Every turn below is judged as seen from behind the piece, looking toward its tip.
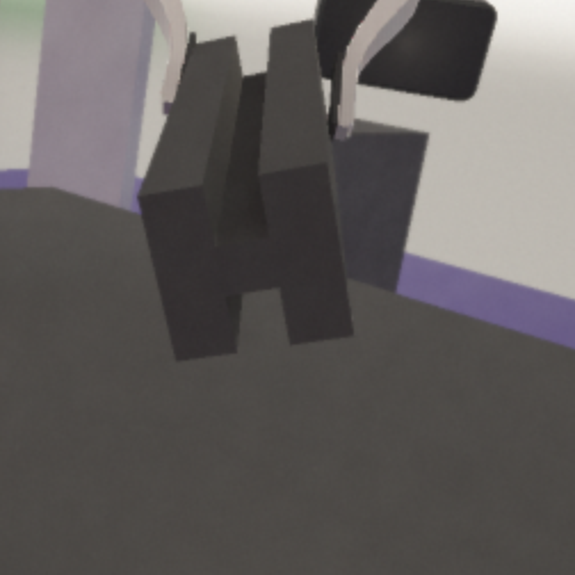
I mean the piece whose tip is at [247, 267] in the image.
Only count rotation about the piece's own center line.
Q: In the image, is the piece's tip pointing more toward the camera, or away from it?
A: Toward
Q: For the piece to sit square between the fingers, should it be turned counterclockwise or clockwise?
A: Counterclockwise
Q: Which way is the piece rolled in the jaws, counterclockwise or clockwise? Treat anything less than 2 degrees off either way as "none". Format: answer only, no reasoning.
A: Clockwise
